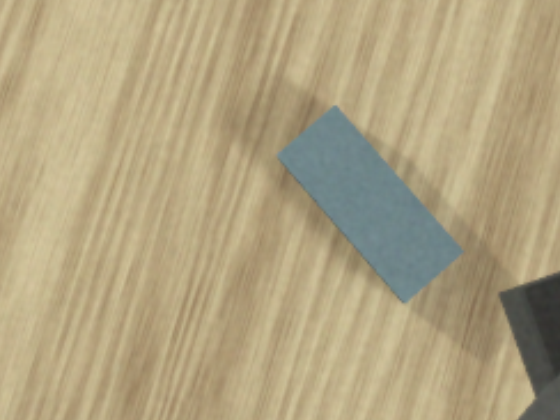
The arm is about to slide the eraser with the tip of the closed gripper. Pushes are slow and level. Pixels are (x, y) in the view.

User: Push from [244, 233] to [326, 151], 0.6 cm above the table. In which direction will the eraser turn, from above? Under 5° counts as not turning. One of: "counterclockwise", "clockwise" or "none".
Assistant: clockwise
